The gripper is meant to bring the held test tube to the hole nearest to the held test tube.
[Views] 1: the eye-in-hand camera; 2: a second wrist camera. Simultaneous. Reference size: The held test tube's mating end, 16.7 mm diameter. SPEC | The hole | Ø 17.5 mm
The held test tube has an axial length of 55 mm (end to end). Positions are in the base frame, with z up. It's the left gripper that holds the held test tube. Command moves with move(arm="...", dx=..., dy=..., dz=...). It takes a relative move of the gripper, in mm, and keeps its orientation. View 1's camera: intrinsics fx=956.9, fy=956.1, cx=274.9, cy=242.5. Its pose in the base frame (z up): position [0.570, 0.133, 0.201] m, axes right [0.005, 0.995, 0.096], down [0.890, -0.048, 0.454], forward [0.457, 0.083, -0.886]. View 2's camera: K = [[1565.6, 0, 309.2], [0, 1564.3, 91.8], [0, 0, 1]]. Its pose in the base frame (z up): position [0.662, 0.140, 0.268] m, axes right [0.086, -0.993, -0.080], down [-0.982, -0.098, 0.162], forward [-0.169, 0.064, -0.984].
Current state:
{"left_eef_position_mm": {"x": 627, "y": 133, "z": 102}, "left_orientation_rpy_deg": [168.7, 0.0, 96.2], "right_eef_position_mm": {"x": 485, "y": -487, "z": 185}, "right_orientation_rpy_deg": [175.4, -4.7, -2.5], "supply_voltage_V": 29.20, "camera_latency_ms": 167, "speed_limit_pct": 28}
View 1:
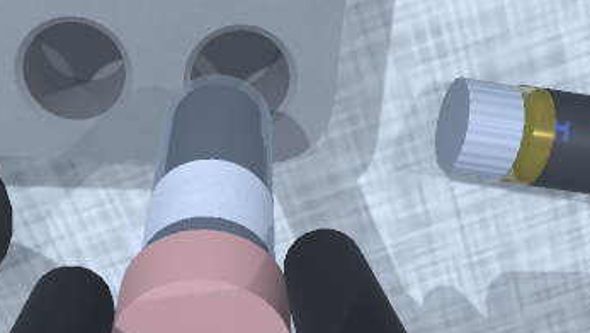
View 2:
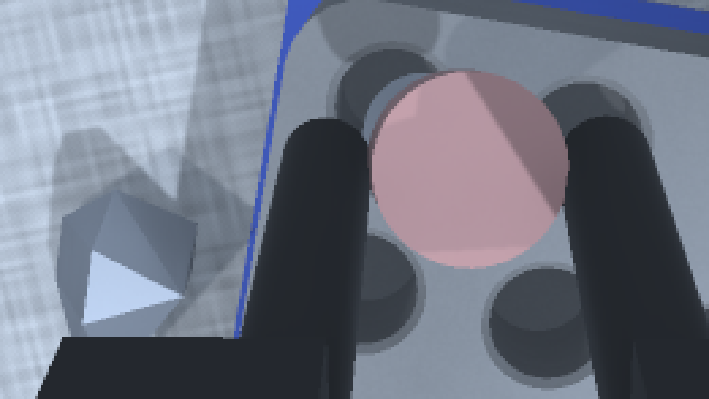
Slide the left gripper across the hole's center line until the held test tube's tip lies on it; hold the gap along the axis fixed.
move(arm="left", dx=0, dy=5, dz=0)
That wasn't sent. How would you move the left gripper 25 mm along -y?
move(arm="left", dx=0, dy=-25, dz=0)
